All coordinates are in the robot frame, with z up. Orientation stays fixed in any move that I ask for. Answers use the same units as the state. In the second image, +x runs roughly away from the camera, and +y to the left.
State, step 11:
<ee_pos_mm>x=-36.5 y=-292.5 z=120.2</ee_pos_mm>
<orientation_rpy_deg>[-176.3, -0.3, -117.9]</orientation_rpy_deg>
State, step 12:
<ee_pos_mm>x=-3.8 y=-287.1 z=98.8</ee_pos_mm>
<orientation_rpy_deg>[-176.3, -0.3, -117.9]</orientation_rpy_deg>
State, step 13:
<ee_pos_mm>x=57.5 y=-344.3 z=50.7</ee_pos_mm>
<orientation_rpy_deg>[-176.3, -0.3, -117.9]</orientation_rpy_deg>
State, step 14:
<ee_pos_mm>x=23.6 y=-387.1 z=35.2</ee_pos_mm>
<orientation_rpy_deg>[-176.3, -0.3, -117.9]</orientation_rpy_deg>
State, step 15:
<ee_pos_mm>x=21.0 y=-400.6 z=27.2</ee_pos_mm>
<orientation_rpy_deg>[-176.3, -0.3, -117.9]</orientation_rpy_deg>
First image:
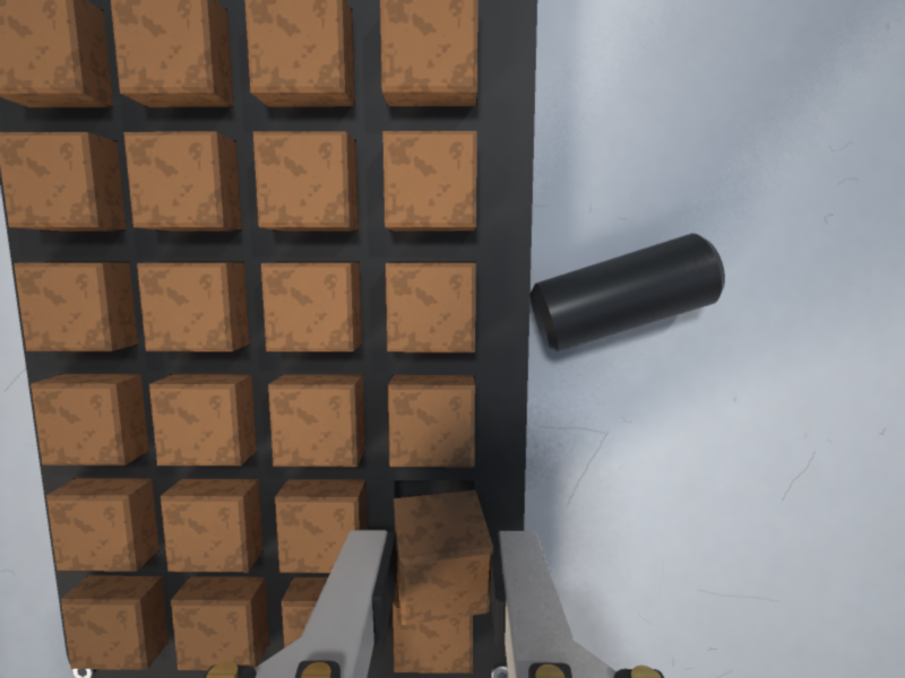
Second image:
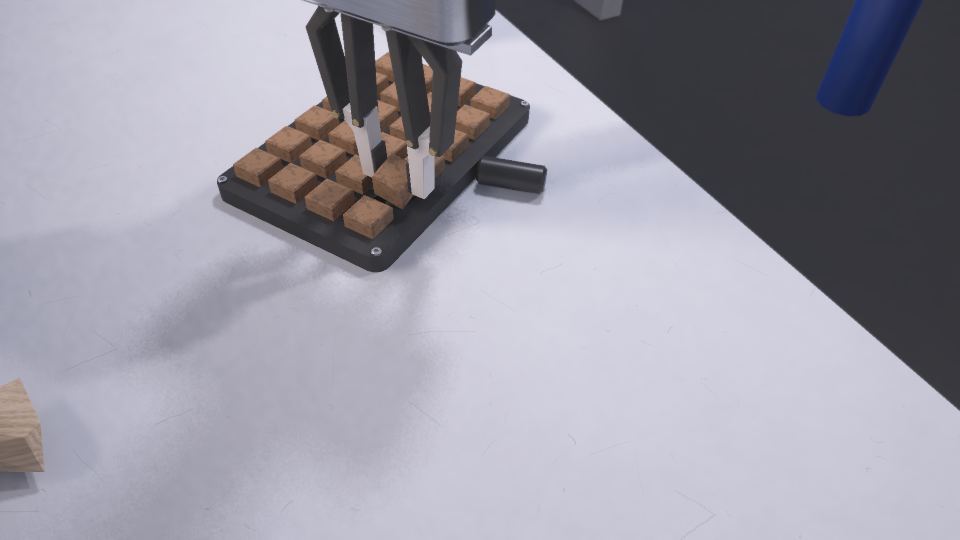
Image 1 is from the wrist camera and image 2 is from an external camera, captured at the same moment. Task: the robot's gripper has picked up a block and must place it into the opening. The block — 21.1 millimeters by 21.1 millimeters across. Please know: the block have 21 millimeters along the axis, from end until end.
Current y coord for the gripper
-400.6

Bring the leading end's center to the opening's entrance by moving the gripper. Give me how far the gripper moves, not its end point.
x=-0.5 y=0.6 z=-4.3

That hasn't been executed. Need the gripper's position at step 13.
x=57.5 y=-344.3 z=50.7
